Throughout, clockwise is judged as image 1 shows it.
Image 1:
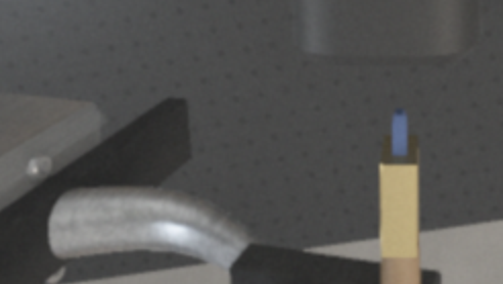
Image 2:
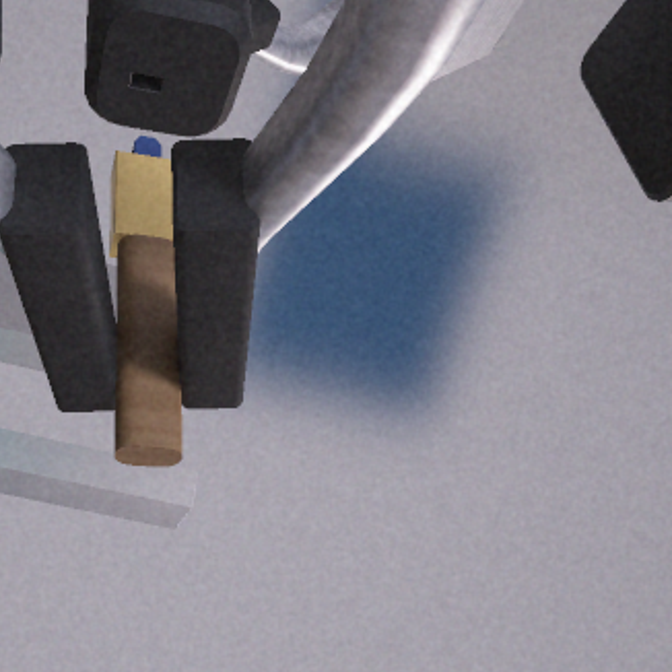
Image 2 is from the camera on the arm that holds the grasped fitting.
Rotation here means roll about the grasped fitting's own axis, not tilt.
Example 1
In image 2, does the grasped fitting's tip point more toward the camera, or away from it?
Away
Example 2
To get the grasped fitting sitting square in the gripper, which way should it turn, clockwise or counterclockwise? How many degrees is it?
Clockwise, 14 degrees
